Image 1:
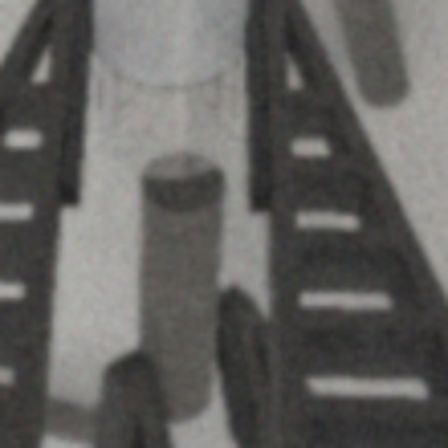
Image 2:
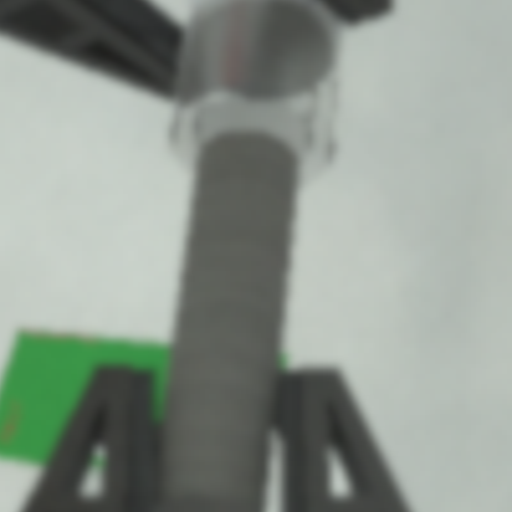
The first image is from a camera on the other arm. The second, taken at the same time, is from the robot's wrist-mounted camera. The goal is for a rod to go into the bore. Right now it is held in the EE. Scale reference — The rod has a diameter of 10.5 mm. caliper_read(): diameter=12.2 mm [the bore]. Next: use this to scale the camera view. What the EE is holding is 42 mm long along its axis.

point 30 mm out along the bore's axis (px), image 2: (224, 381)
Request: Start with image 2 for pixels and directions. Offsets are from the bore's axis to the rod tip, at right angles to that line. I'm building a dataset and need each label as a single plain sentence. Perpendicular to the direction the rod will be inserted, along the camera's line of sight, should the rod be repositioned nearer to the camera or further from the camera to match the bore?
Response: It should be repositioned further from the camera.
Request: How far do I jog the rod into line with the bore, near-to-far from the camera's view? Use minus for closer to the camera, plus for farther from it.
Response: +3.6 mm
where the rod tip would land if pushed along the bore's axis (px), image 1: (184, 144)
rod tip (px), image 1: (183, 181)
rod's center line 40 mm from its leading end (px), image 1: (175, 384)
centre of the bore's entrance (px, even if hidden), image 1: (166, 127)
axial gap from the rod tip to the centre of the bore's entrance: 0.62 cm
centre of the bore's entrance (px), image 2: (252, 143)
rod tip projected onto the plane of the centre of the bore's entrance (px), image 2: (253, 119)
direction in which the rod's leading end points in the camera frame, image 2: [0.10, -0.84, 0.53]
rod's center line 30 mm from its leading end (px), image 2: (218, 414)
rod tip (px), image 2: (248, 165)
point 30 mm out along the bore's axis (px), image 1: (162, 291)
